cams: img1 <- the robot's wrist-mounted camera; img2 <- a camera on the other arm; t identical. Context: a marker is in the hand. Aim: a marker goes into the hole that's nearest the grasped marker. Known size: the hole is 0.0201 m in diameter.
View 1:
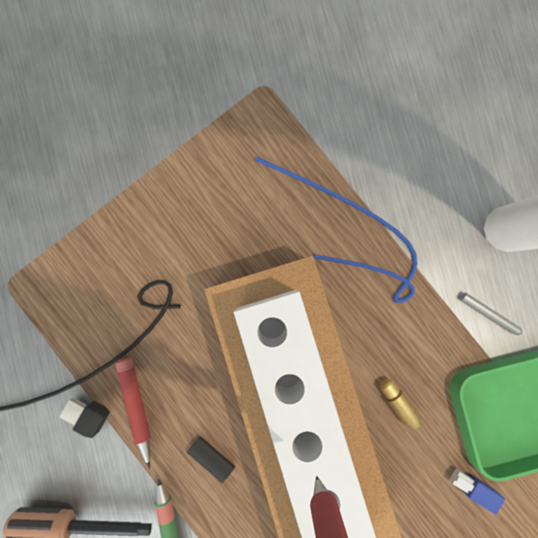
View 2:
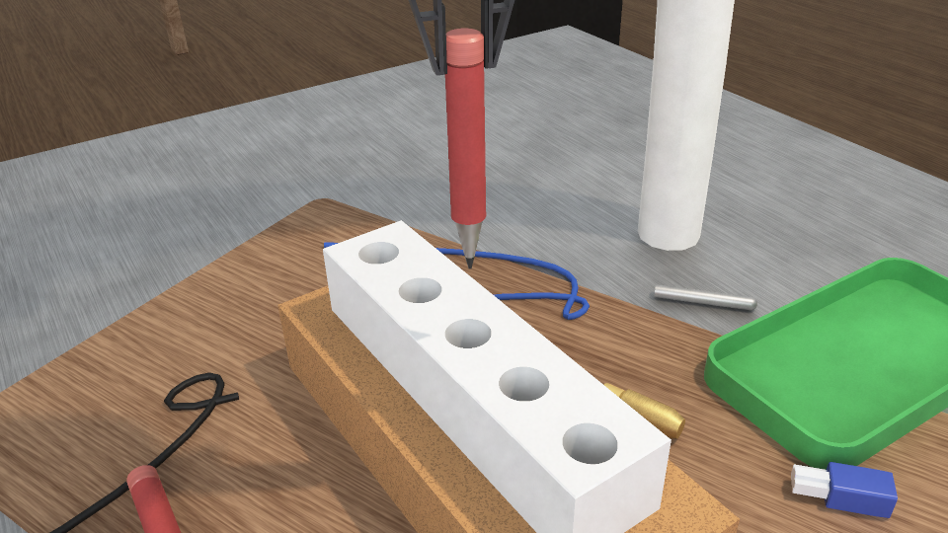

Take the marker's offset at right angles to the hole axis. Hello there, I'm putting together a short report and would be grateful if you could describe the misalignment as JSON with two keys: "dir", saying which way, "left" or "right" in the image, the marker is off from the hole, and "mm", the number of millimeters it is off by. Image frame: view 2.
{"dir": "right", "mm": 1.6}

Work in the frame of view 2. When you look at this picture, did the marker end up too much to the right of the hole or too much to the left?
right
